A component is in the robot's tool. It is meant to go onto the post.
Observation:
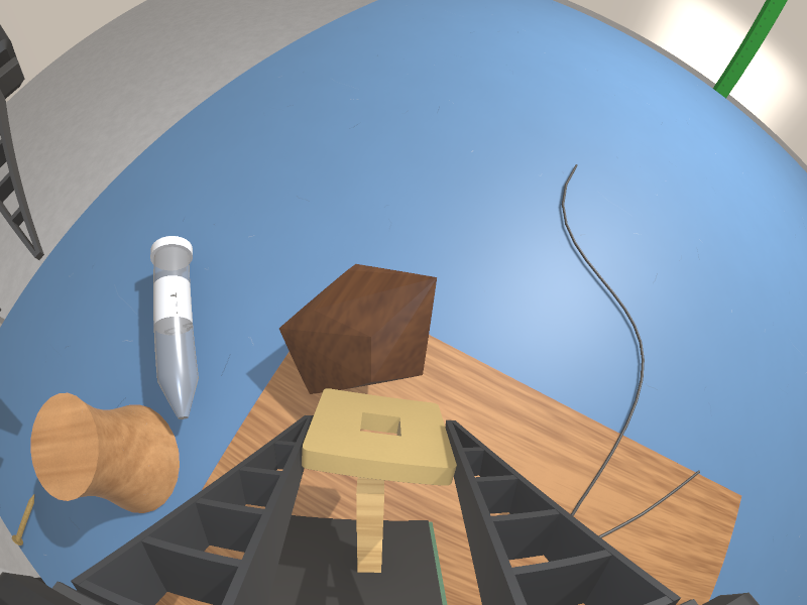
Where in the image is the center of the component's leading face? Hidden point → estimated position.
[378, 440]
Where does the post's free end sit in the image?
[370, 485]
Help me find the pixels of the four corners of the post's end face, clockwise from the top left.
[357, 476], [384, 477], [384, 494], [356, 493]
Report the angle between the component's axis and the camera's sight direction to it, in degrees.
59 degrees
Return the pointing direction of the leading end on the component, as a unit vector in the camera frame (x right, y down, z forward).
[-0.15, 0.97, 0.19]
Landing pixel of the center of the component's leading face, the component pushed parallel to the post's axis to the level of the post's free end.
[376, 489]
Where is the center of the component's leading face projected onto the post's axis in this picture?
[371, 437]
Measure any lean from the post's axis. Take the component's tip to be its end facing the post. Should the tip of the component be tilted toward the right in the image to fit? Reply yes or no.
yes
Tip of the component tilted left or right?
Left
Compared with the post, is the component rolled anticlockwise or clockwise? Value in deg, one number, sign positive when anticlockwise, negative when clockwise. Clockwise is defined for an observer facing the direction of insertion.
-1
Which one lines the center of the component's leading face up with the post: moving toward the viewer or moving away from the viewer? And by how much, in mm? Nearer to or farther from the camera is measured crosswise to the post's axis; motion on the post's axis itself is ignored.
Away, 2.3 mm
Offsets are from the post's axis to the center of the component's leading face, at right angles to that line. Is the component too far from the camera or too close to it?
Too close to the camera, by 2.3 mm.
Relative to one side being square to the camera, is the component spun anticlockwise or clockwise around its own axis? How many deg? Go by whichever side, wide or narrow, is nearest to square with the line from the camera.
Anticlockwise, 4 degrees
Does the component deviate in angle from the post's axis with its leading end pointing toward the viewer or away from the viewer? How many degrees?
Toward, 1 degree
